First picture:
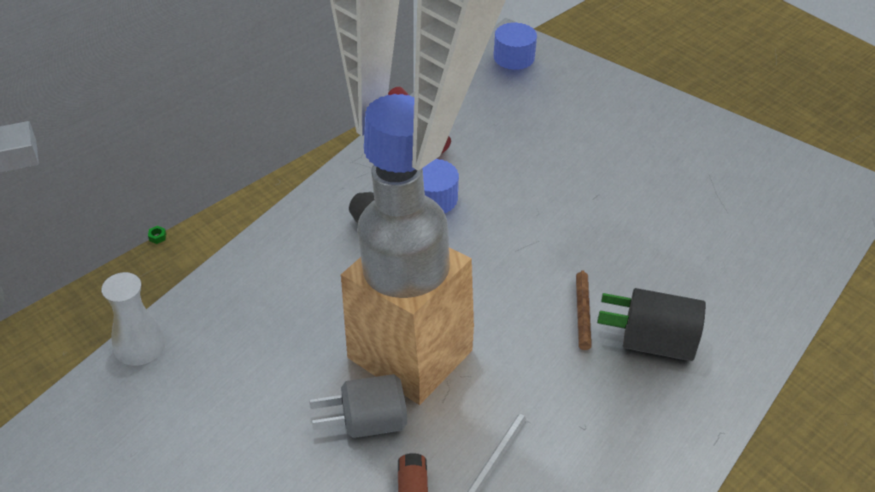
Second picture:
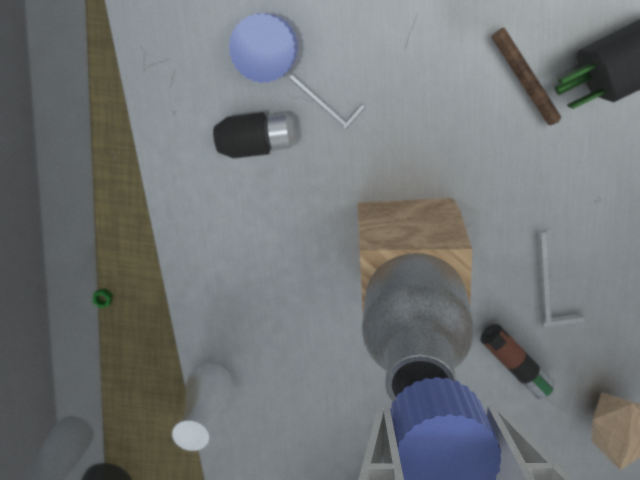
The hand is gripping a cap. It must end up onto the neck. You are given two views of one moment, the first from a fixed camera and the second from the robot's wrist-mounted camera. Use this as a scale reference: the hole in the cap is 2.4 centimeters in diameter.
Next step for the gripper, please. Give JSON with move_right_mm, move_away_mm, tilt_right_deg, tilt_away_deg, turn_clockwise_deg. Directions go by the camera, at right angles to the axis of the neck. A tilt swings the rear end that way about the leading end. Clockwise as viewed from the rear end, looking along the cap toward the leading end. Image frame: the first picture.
{"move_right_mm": -1.1, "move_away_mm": 4.7, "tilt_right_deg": -8, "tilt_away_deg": 1, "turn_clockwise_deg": 0}
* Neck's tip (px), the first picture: [396, 168]
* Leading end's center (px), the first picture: [397, 150]
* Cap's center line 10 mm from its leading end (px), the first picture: [398, 132]
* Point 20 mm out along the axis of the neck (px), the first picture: [393, 133]
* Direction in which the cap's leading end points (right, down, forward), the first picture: [-0.09, 0.72, 0.69]
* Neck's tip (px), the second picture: [420, 385]
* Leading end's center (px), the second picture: [435, 420]
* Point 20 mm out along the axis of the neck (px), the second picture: [423, 425]
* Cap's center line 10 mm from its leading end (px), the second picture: [441, 440]
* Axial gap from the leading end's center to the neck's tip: 14 mm
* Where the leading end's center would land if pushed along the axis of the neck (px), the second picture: [433, 392]
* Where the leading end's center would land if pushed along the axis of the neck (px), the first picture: [399, 175]
